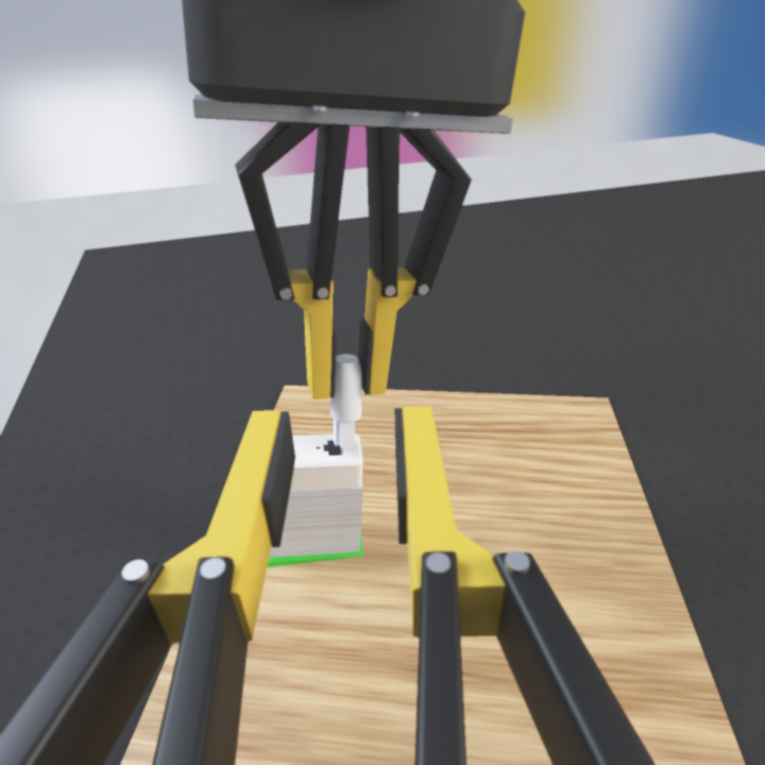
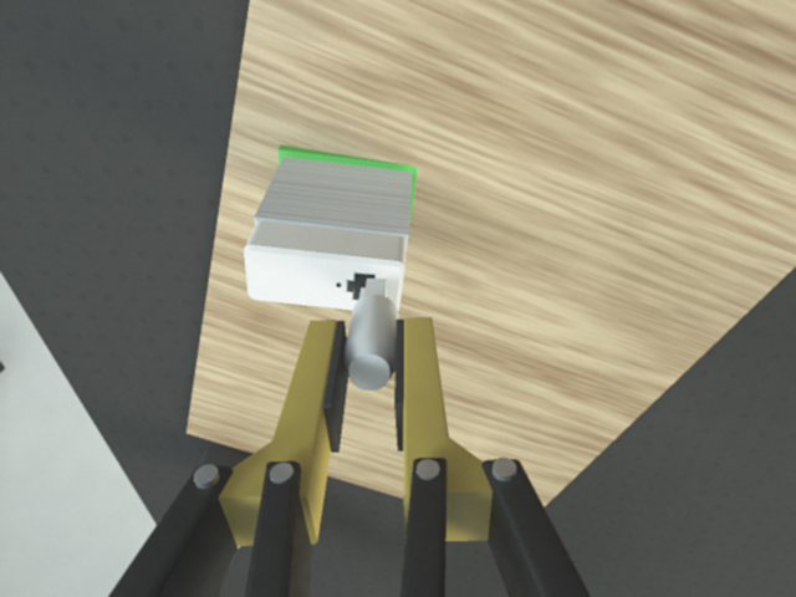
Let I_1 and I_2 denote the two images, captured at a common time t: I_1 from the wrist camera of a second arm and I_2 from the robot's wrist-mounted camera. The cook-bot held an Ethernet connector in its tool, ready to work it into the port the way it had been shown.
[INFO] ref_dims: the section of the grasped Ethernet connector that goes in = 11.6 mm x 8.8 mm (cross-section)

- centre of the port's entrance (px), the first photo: (334, 447)
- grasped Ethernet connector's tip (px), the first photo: (345, 442)
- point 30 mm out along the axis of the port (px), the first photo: (335, 399)
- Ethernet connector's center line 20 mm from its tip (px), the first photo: (345, 406)
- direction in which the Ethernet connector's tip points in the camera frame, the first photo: [-0.04, 0.92, 0.39]
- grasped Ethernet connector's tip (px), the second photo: (377, 293)
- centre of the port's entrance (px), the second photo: (363, 287)
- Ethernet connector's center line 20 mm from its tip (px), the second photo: (374, 324)
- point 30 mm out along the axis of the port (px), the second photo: (354, 349)
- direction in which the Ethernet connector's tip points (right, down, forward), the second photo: [0.00, -0.47, 0.88]
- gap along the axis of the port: 2.9 mm
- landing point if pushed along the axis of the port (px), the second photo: (378, 288)
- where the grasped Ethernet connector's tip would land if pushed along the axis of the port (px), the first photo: (345, 446)
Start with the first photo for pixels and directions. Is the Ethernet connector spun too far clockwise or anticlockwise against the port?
anticlockwise
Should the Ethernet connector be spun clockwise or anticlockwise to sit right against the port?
clockwise
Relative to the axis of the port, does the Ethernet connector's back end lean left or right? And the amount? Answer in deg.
1° left
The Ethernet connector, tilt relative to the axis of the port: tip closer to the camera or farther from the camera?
closer
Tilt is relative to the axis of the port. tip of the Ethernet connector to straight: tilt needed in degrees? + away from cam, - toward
+11°
